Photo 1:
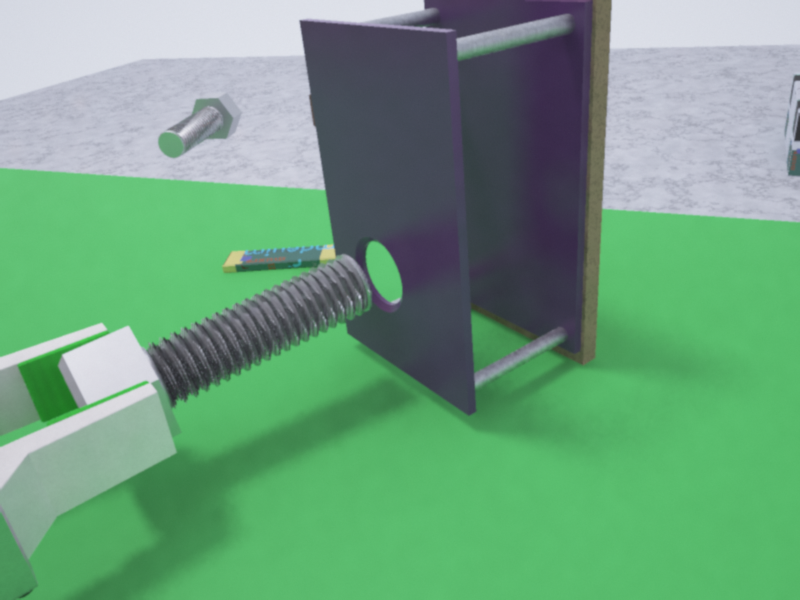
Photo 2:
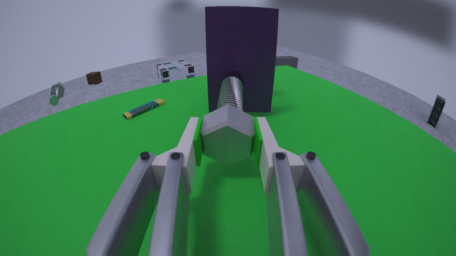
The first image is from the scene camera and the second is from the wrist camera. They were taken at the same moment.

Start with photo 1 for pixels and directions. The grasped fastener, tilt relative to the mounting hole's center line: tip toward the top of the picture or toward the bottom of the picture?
up

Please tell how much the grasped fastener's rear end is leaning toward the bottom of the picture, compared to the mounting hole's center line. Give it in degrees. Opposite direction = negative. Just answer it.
3

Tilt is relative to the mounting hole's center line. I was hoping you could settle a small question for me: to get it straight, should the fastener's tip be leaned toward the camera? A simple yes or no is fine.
No

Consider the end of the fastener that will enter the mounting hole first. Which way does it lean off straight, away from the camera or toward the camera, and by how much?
Toward the camera, 5°

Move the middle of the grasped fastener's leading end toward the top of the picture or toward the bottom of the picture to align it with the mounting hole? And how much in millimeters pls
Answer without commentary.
down, 0.6 mm

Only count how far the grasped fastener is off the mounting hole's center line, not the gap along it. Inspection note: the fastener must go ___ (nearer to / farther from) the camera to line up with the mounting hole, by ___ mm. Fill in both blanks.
Nearer to, 1.7 mm
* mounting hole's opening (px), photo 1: (377, 275)
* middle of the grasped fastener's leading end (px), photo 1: (356, 282)
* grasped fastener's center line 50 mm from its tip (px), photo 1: (208, 353)
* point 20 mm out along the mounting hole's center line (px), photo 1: (324, 297)
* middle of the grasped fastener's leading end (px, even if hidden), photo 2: (231, 85)
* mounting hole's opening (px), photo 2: (233, 82)
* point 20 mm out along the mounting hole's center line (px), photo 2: (233, 90)
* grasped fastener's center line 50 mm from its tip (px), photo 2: (229, 114)
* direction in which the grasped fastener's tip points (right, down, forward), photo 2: [0.05, -0.60, 0.80]
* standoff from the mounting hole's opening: 7.2 mm
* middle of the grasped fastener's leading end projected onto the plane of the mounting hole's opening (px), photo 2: (231, 83)
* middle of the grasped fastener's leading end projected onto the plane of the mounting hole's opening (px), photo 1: (374, 274)

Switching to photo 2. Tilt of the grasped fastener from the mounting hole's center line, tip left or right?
right

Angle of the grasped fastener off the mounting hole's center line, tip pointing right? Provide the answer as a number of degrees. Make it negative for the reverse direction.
3
